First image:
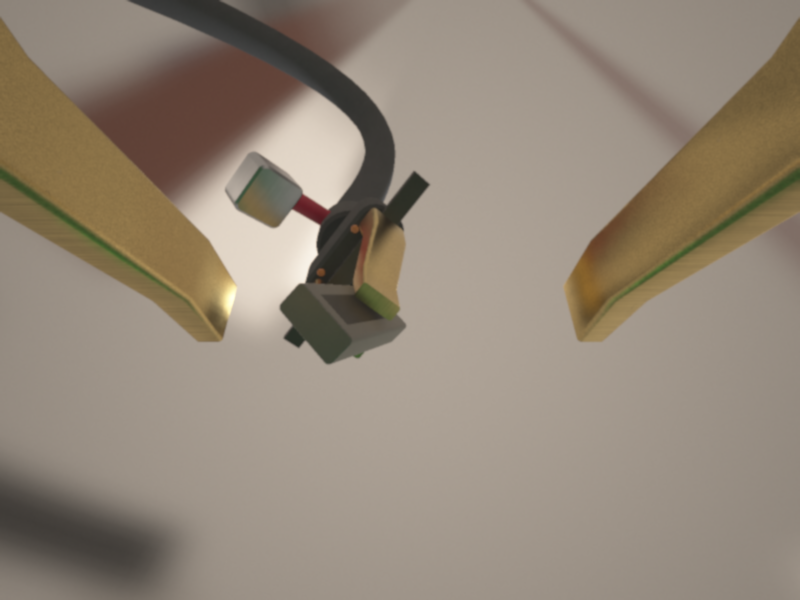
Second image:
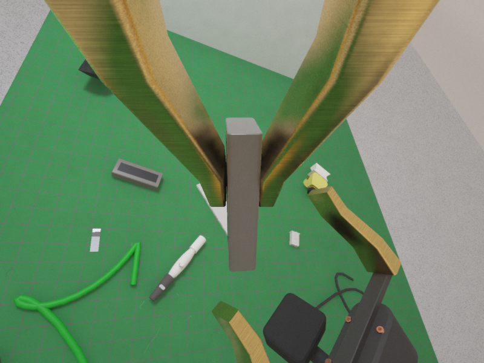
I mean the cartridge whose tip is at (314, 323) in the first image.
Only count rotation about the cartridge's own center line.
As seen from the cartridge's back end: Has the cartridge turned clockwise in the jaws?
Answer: no
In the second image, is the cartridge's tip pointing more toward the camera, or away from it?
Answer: away
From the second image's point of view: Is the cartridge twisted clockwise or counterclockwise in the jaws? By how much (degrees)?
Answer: counterclockwise, 5°
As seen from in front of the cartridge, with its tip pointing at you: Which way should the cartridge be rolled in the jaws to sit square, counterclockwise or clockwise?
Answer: counterclockwise
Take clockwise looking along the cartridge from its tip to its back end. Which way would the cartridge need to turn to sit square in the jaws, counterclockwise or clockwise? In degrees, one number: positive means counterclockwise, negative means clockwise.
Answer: 5
